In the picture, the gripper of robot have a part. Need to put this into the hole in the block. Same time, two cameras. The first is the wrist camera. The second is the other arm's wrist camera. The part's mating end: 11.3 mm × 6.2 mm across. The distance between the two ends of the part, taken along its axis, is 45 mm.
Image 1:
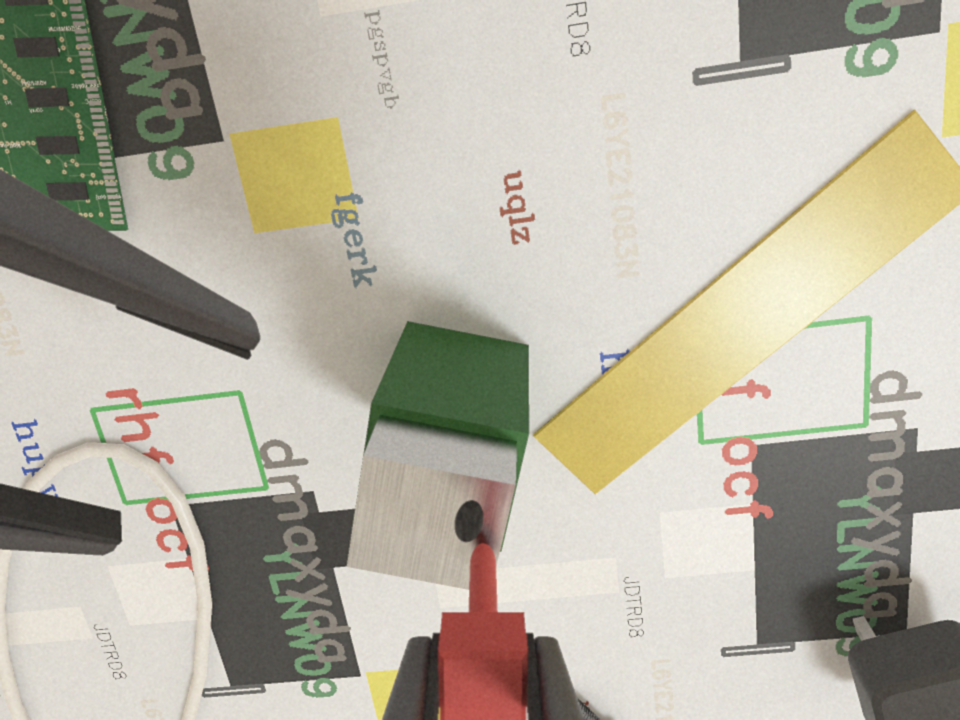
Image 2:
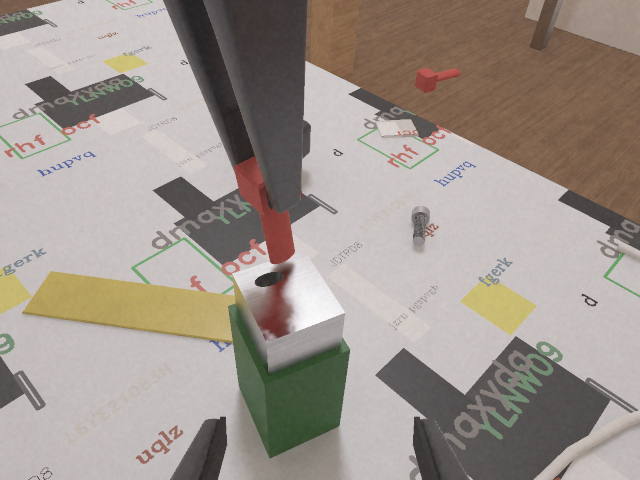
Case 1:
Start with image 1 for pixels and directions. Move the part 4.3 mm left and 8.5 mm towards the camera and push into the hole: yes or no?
No. Swing the part's tail end 2° left and 6° away from the camera, pivoting on its leading end. Turn it 11° clockwise, as seen from its tail end. Then make that move, and guide it straight in.
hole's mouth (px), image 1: (468, 521)
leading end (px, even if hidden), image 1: (483, 564)
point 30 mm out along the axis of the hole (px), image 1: (458, 604)
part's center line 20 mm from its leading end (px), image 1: (483, 613)
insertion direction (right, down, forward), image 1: [0.05, -0.37, 0.93]
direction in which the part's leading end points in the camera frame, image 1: [0.00, -0.27, 0.96]
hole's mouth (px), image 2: (269, 279)
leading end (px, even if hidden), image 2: (282, 256)
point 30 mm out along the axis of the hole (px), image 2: (266, 222)
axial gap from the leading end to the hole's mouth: 4.3 mm
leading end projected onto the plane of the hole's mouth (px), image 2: (282, 264)
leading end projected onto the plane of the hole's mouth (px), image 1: (483, 553)
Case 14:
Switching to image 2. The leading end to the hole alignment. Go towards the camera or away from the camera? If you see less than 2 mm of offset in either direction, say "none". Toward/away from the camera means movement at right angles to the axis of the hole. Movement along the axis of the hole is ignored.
towards
